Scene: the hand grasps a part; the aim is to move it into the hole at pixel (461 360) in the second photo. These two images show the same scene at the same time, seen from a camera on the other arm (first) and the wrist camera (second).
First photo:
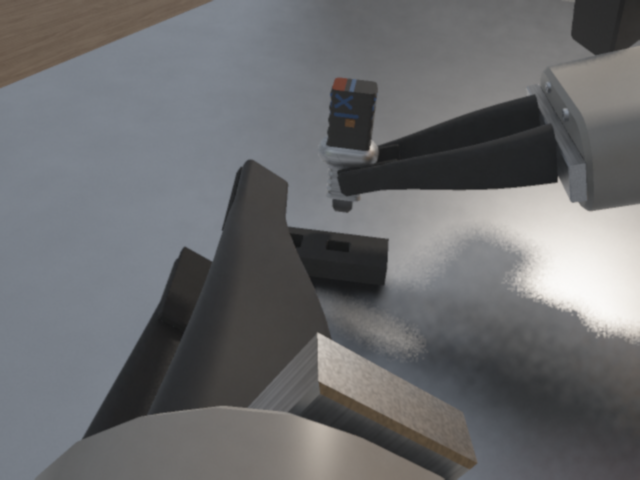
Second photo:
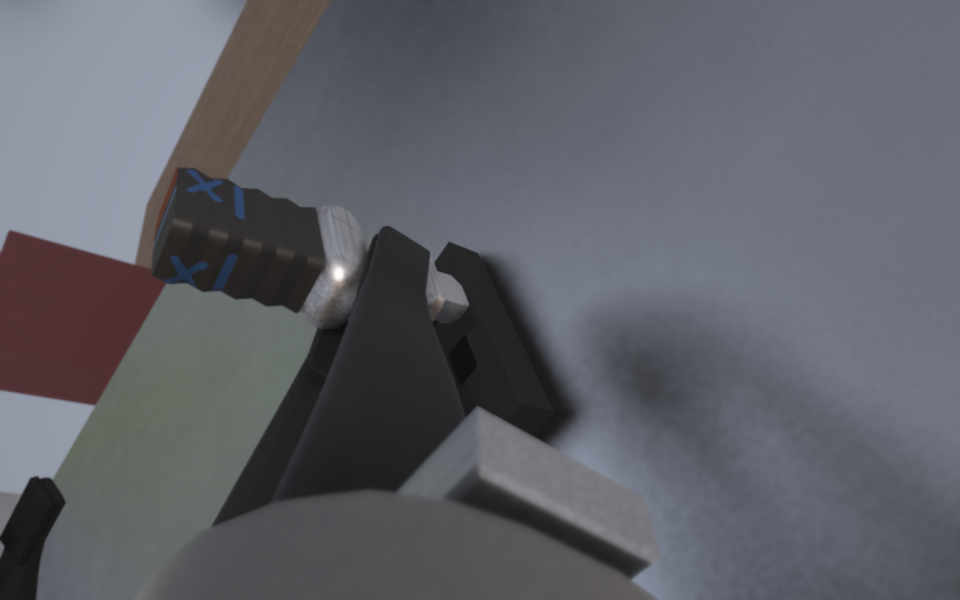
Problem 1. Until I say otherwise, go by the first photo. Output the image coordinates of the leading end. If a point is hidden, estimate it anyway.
[342, 209]
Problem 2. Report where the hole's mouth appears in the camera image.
[338, 245]
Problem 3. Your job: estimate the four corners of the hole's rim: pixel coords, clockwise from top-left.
[327, 239], [350, 242], [349, 252], [325, 249]
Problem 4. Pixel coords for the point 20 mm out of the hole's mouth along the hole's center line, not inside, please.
[341, 210]
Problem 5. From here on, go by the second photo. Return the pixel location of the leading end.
[460, 302]
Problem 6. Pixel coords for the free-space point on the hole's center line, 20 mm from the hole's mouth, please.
[392, 341]
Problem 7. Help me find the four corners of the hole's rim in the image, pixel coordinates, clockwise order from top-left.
[464, 333], [476, 365], [459, 387], [447, 355]
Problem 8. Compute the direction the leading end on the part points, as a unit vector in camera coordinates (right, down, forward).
[0.81, 0.23, 0.54]
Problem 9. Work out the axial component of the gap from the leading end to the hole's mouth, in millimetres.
10.8
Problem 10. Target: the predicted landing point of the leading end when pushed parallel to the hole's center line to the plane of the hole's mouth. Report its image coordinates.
[496, 314]
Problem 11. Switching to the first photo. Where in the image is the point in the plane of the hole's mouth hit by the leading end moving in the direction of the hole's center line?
[340, 227]
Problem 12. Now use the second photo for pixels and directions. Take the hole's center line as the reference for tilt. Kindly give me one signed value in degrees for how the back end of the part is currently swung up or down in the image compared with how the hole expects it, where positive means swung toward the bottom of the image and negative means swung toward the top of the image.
+2°
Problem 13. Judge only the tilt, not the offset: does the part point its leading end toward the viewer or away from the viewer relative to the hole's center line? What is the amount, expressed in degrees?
1° toward
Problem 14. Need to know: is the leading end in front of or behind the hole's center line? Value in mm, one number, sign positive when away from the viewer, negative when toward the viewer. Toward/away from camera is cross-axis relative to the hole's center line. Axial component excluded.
-8.4
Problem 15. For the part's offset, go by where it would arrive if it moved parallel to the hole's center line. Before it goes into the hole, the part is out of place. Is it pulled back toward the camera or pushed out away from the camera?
Pulled back
